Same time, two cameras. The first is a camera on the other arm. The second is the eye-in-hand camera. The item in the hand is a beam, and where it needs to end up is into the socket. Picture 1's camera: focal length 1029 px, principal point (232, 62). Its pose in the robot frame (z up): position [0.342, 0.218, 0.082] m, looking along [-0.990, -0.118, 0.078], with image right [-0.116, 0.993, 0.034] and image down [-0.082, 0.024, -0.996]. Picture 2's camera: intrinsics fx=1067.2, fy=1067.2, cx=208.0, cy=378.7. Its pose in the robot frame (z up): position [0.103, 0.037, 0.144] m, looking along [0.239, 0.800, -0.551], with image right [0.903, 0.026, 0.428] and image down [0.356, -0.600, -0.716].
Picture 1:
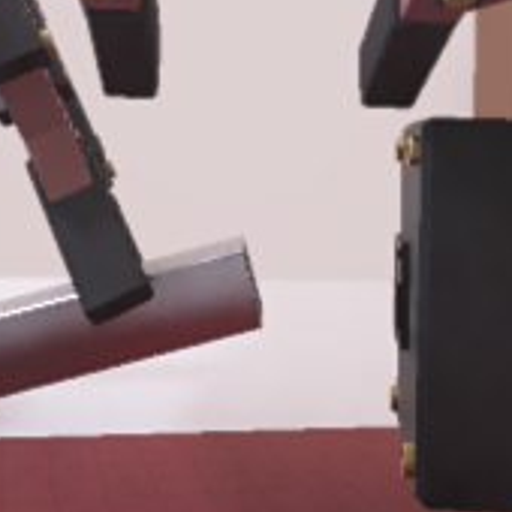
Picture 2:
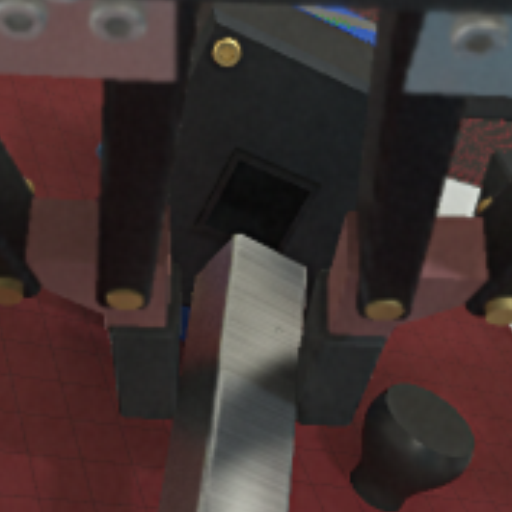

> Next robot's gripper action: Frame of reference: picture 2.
Tilt the beam's tail end 7° right and 16° toward the camera, pivoting on its tip. Turn it 7° counterclockwise, as seen from its tail end. Shift the beam 1.8 mm right and 1.1 mm away from the camera. Then push it straight in.
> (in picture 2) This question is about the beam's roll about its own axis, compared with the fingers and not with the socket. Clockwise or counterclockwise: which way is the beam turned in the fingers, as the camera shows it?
clockwise
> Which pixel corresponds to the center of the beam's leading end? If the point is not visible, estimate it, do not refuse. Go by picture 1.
(252, 280)
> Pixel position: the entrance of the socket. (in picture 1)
(396, 289)
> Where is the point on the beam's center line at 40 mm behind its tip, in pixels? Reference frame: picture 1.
(48, 334)
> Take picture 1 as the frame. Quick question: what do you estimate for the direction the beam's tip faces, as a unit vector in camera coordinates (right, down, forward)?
[0.96, -0.27, -0.05]
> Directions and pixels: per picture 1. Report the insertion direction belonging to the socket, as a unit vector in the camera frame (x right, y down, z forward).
[0.99, 0.03, -0.10]
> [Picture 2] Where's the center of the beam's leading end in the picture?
(250, 274)
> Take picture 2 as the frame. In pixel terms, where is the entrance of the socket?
(257, 208)
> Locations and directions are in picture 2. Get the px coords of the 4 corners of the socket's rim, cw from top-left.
(239, 159), (311, 191), (274, 253), (204, 224)
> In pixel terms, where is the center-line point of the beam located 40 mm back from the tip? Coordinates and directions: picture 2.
(227, 465)
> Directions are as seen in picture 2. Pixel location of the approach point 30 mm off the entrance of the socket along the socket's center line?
(261, 290)
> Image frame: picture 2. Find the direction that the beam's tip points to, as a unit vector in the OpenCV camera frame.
[0.11, -0.80, 0.59]
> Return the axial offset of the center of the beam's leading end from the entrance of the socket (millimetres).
26.4 mm
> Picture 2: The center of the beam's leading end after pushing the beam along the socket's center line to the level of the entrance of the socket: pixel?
(247, 203)
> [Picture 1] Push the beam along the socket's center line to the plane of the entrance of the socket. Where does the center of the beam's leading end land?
(395, 286)
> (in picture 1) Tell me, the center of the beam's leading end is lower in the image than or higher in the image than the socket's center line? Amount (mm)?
higher, 0.4 mm
